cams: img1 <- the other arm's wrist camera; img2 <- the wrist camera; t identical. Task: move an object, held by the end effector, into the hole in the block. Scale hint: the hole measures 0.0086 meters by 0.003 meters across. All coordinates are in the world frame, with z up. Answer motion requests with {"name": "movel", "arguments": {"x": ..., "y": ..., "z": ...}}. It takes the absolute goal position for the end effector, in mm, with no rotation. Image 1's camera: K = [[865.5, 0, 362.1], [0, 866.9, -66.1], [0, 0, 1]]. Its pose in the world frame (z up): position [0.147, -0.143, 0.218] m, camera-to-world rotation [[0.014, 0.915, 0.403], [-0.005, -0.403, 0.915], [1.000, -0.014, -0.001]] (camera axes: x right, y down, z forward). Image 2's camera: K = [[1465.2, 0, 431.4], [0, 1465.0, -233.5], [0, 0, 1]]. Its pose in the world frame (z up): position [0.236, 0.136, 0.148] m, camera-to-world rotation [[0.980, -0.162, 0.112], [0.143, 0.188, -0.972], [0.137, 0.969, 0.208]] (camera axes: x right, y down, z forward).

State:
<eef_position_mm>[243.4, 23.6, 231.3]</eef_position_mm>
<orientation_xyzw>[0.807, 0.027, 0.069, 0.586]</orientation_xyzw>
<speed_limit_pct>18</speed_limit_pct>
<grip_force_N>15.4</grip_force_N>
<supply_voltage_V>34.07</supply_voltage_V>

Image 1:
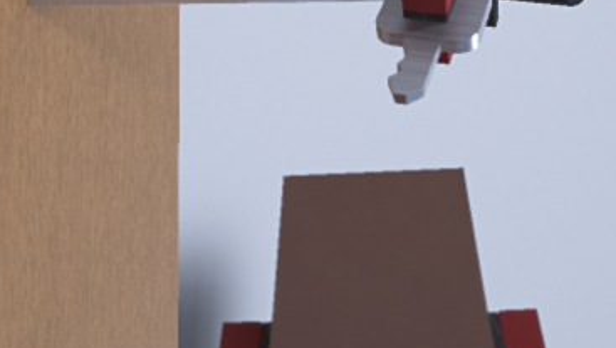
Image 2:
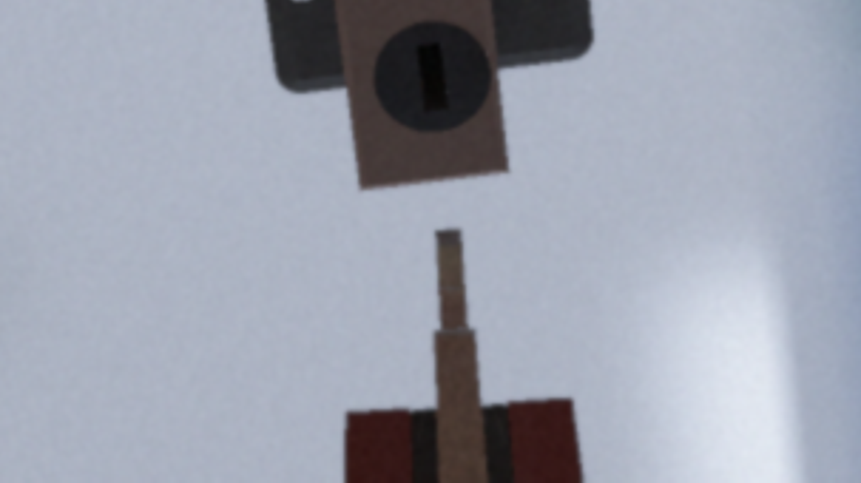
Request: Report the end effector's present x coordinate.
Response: 243.4
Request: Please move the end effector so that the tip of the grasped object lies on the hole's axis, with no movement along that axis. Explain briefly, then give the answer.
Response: Now at [243.4, 23.6, 231.3]
Move by [0.3, -0.1, -5.2]
x: 243.4 + 0.3 = 243.7
y: 23.6 - 0.1 = 23.5
z: 231.3 - 5.2 = 226.1
So: {"name": "movel", "arguments": {"x": 243.7, "y": 23.5, "z": 226.1}}
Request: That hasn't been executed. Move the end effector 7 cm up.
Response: {"name": "movel", "arguments": {"x": 243.4, "y": 23.6, "z": 301.3}}
